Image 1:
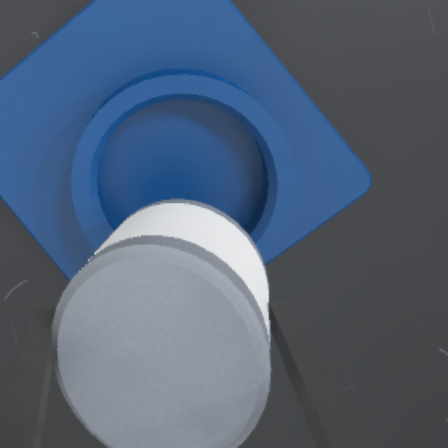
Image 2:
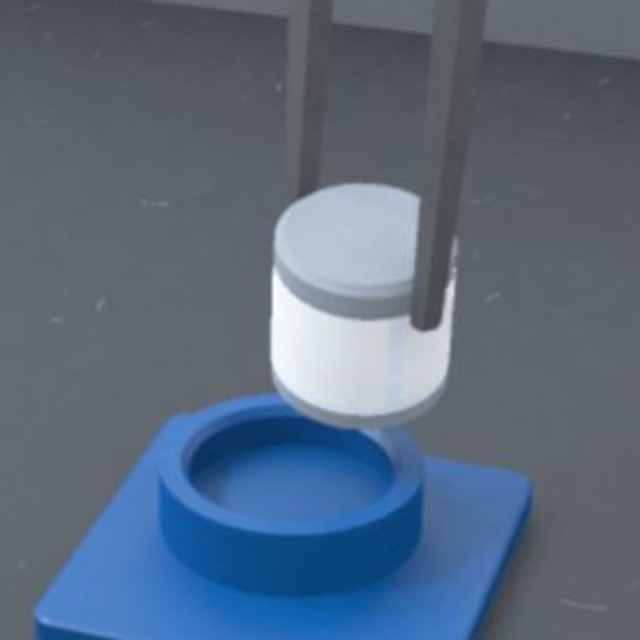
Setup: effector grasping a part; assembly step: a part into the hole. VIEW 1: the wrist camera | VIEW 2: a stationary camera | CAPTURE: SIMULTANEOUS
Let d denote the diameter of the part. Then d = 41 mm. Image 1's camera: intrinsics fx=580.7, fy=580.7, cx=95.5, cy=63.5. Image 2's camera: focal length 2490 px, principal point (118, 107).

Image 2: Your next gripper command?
Swing the part's rear end 11.6° away from the camera, pivoting on its leading end. Shift the part 16 mm left and 11 mm toward the camera. Then guide it straight in.
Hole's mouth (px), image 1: (181, 185)
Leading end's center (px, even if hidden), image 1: (183, 278)
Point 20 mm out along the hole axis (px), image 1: (185, 210)
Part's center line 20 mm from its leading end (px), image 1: (171, 310)
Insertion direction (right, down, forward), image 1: [0.10, -0.09, 0.99]
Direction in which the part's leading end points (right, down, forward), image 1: [0.27, 0.01, 0.96]
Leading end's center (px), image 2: (358, 376)
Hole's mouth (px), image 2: (290, 460)
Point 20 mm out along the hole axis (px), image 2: (291, 386)
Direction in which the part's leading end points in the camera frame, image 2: [0.02, 0.82, 0.58]
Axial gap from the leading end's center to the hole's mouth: 17 mm
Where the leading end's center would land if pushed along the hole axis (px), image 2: (357, 439)
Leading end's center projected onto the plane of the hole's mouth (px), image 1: (180, 250)
